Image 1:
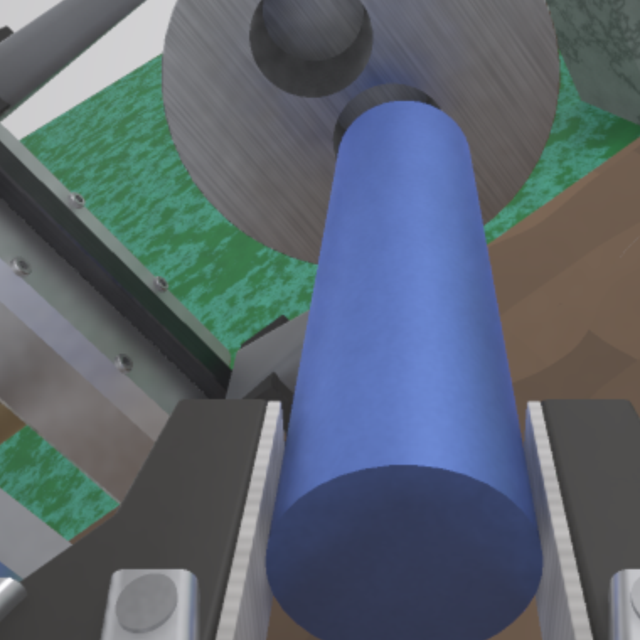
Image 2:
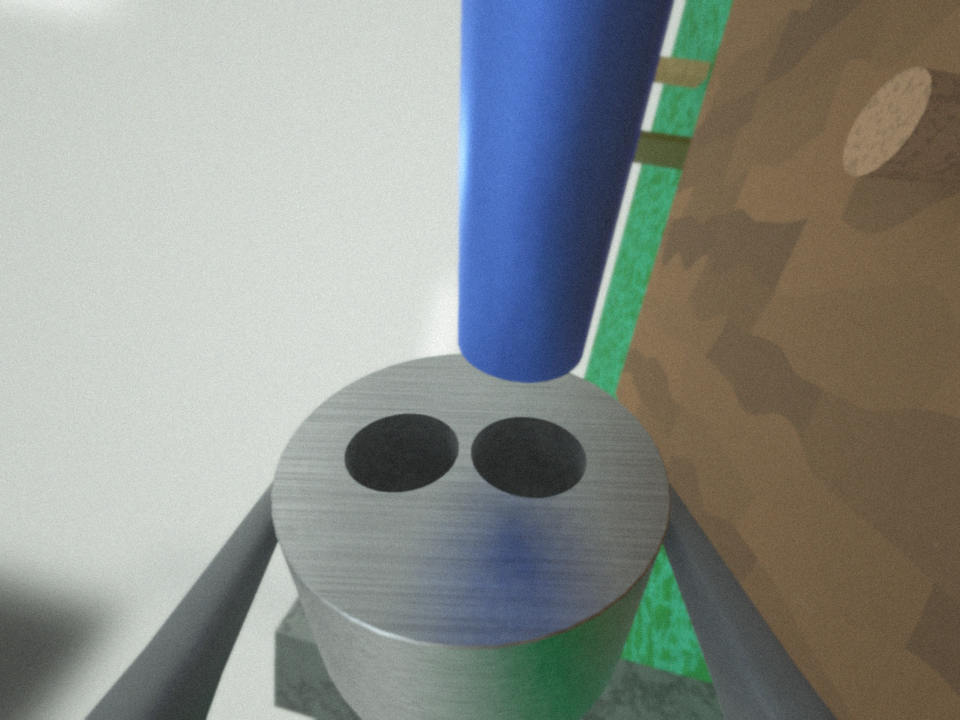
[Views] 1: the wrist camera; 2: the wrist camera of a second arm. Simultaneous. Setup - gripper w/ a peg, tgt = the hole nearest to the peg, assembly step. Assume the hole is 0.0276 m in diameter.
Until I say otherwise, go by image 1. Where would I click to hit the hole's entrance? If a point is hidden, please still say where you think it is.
[391, 140]
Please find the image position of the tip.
[404, 162]
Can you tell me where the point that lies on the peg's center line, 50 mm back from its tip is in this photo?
[404, 316]
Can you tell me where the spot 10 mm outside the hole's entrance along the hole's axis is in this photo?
[395, 153]
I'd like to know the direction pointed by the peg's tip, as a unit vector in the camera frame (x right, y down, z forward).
[0.00, -0.40, 0.92]
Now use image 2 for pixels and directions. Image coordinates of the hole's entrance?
[527, 452]
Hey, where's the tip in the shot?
[520, 340]
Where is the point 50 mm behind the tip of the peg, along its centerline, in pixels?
[559, 38]
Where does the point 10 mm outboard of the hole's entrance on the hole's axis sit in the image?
[530, 419]
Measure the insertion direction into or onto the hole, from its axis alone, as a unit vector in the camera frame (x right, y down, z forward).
[0.00, 0.86, 0.51]
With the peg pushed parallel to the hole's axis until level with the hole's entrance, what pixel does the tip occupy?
[513, 444]
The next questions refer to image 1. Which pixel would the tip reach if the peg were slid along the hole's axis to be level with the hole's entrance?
[391, 122]
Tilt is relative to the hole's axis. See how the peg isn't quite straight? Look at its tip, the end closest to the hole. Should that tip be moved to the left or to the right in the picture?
Left
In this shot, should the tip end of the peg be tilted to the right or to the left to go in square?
It should be tilted to the left.
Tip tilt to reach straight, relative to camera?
5° away from the camera.
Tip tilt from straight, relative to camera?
5° toward the camera.
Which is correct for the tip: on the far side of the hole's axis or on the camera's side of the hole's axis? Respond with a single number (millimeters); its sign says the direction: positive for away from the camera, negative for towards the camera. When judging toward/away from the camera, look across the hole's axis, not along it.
-4.1
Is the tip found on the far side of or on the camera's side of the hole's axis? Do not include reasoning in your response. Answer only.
Camera's side
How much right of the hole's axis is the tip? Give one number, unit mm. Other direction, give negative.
1.2
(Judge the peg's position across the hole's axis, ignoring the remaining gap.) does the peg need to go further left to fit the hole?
yes
